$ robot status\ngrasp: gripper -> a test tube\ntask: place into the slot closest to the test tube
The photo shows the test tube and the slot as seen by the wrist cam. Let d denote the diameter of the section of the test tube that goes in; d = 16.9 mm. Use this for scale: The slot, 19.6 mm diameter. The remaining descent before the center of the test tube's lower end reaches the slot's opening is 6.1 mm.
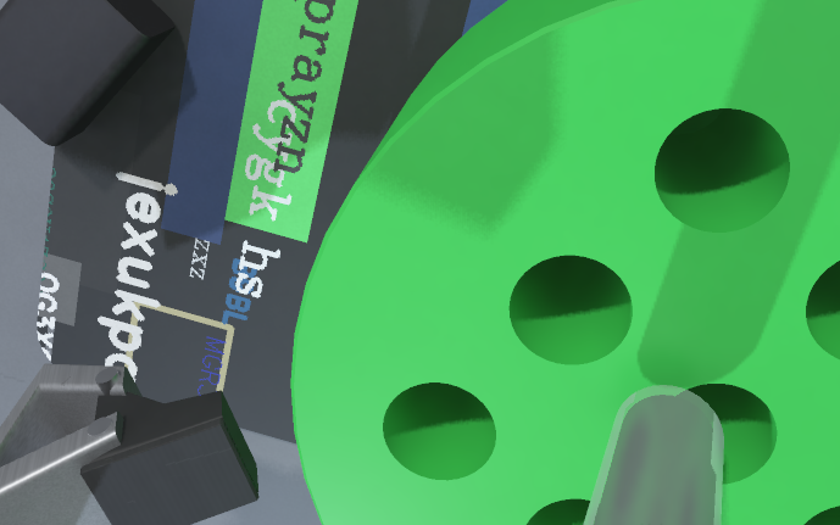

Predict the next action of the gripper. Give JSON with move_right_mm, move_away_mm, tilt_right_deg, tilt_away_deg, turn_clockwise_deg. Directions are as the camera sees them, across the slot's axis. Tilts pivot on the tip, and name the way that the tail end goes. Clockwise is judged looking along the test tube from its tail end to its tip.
{"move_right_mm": 7.2, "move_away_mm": 6.1, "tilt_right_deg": 8, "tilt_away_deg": 11, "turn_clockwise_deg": 0}
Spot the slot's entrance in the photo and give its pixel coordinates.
(715, 435)
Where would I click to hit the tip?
(668, 433)
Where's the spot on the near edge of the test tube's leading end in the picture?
(659, 387)
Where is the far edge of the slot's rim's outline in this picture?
(725, 484)
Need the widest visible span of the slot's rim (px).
122 px
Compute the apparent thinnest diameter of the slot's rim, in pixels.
101 px
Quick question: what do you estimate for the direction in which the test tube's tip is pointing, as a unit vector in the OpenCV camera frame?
[0.30, -0.17, 0.94]
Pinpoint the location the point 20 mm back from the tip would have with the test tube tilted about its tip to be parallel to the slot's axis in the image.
(684, 520)
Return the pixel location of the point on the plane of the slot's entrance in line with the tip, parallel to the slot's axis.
(664, 410)
